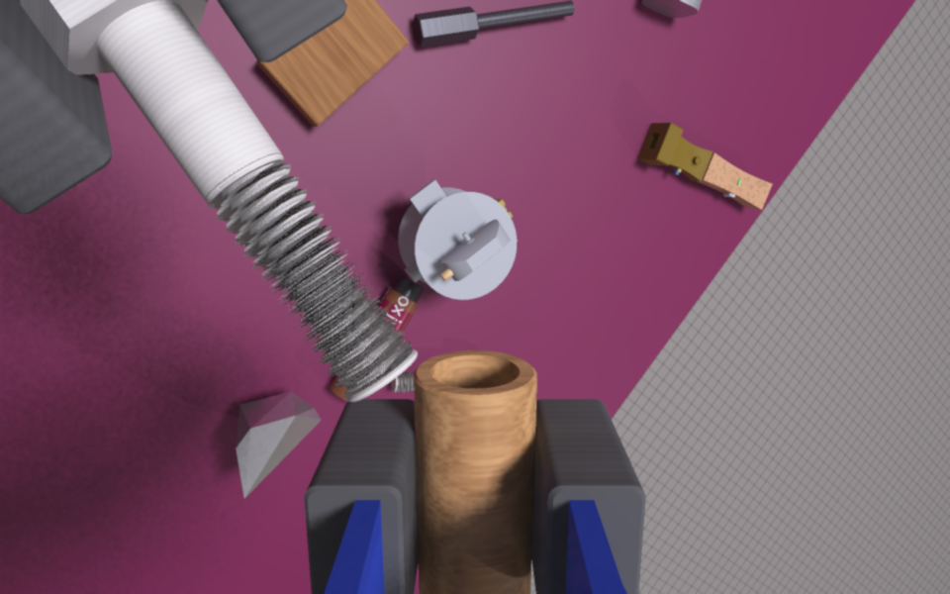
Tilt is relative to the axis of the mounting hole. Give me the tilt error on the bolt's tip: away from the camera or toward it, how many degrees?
Toward the camera, 9°
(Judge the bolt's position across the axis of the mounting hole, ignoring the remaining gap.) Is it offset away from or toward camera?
Toward
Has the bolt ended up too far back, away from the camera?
No
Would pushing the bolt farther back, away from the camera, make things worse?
No
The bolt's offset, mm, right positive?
-11 mm
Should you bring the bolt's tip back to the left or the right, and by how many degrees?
The left, 33°
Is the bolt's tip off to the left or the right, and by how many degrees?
The right, 33°
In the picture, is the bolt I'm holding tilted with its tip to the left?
No
